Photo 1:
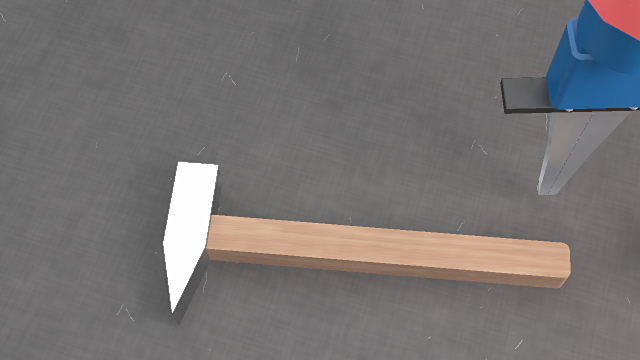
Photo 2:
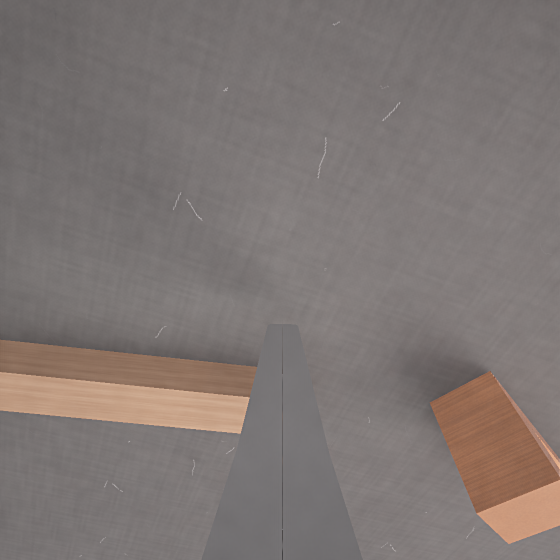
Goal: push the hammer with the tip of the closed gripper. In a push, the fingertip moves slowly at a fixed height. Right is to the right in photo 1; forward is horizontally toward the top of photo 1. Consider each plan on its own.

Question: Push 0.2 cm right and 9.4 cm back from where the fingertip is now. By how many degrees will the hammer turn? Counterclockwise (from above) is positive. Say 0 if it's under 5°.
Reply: -15

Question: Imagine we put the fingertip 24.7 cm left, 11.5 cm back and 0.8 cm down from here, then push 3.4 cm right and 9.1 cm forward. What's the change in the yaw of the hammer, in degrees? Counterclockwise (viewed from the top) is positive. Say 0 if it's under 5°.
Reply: 0

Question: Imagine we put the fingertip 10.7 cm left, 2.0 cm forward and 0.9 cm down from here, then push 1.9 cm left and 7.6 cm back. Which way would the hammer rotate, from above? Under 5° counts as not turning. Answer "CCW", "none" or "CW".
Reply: CW

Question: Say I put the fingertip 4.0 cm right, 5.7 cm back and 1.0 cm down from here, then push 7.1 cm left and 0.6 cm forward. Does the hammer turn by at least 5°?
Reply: No

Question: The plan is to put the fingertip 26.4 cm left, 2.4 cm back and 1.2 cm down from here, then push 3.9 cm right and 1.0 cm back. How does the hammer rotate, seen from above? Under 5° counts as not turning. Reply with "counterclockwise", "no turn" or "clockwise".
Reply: counterclockwise

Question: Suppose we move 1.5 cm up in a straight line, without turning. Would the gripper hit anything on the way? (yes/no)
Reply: no

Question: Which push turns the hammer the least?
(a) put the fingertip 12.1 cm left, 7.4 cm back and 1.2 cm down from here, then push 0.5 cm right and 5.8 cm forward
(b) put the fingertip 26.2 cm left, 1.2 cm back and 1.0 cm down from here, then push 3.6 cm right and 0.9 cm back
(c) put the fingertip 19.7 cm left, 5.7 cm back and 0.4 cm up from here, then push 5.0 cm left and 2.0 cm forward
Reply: (b)

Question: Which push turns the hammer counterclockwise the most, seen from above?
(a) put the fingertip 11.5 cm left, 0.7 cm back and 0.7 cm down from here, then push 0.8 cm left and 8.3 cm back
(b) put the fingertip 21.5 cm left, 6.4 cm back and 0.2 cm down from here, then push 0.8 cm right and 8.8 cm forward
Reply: (b)

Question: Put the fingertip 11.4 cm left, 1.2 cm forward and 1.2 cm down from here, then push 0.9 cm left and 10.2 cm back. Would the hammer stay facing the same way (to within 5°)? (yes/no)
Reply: no

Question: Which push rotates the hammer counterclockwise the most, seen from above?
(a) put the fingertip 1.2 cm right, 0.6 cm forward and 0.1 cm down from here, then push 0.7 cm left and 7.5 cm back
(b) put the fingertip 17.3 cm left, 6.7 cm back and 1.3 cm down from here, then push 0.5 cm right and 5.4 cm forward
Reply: (b)
